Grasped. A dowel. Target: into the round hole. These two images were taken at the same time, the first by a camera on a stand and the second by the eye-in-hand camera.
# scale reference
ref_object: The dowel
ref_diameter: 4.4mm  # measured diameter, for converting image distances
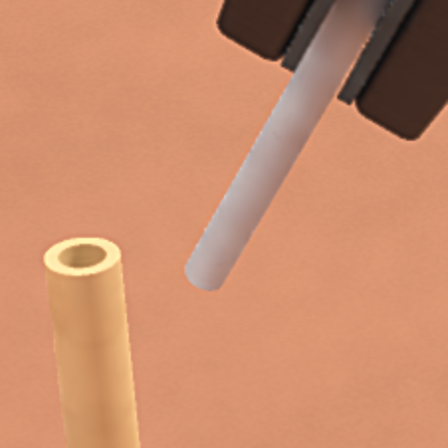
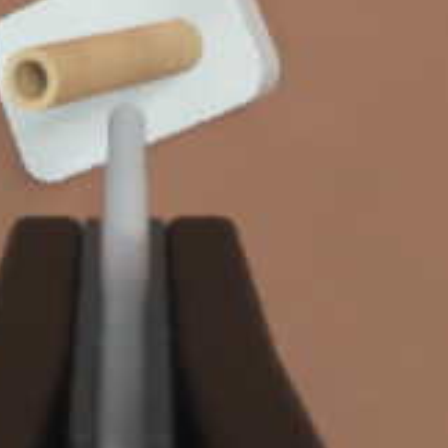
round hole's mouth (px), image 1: (82, 256)
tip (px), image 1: (204, 273)
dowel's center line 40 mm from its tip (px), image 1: (347, 26)
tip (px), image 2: (126, 119)
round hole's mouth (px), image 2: (30, 79)
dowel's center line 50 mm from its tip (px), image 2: (123, 341)
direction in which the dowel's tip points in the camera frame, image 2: [0.00, -0.23, 0.97]
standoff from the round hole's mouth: 1.3 mm
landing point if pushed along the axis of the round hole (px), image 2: (132, 118)
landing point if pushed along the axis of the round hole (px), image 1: (205, 284)
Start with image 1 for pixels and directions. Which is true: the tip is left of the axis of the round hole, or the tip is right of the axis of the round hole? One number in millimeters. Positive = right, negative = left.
12.6
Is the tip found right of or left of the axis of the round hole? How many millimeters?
right, 12.6 mm
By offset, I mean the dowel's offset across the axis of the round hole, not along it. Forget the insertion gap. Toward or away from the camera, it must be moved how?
Away from the camera
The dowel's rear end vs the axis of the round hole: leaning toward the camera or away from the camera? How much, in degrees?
toward, 24°
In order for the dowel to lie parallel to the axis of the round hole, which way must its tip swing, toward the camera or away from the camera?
toward
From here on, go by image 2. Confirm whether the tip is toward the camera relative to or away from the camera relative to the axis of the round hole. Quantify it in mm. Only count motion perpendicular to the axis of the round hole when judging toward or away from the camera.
toward, 13.0 mm
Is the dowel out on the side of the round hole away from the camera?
No
